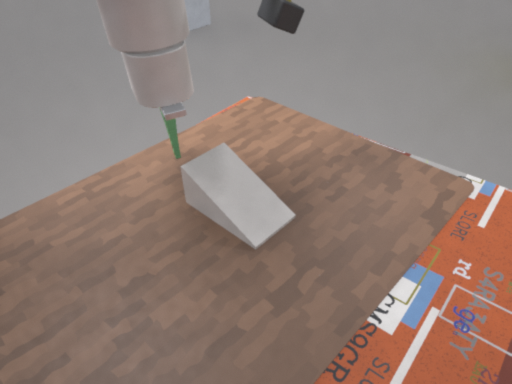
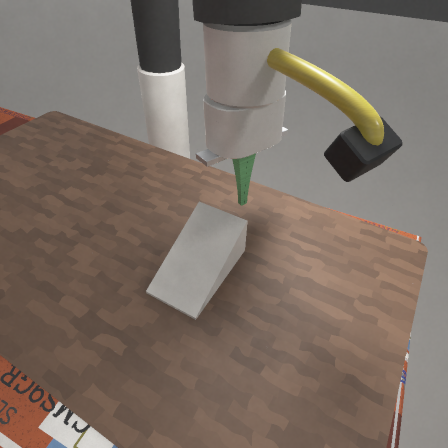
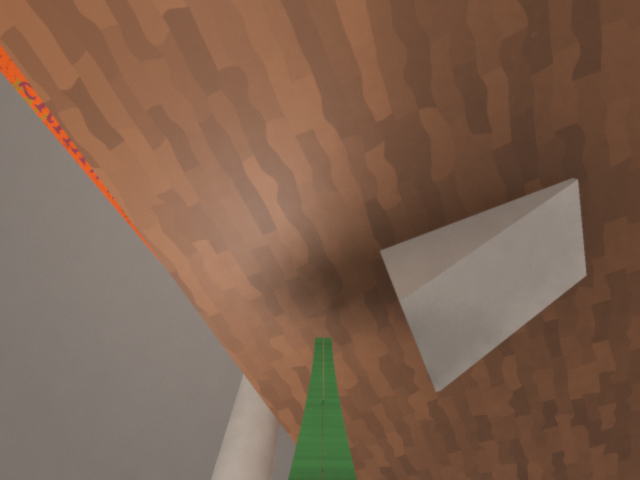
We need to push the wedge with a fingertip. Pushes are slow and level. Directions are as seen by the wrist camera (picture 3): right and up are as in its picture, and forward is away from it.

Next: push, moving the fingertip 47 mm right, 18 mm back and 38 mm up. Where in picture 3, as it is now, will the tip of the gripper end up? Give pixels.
(430, 269)

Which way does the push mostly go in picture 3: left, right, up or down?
right

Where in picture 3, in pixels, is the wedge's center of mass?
(468, 285)

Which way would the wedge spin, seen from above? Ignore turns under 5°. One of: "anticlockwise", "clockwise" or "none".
clockwise

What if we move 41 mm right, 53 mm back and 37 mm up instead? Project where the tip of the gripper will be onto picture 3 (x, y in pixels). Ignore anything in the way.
(450, 283)
